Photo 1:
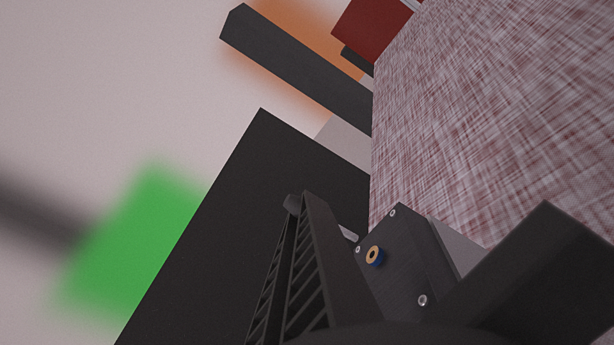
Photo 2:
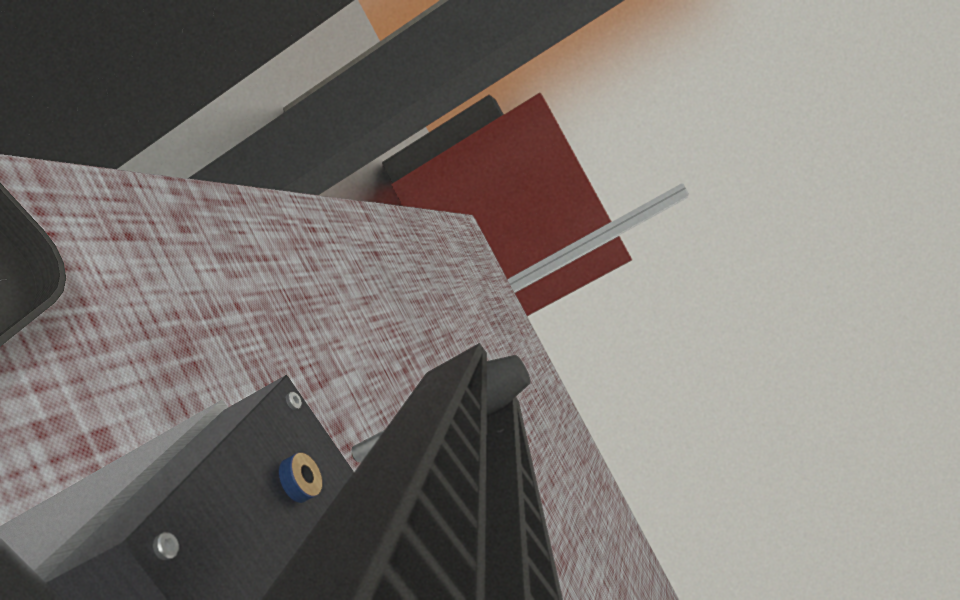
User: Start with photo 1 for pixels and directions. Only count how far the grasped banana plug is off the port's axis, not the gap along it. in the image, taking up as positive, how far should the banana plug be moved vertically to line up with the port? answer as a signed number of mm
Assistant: -3.0 mm
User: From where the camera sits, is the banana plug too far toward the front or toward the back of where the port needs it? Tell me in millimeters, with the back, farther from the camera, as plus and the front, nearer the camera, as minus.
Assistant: +1.2 mm
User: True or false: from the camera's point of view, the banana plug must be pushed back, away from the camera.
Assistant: False
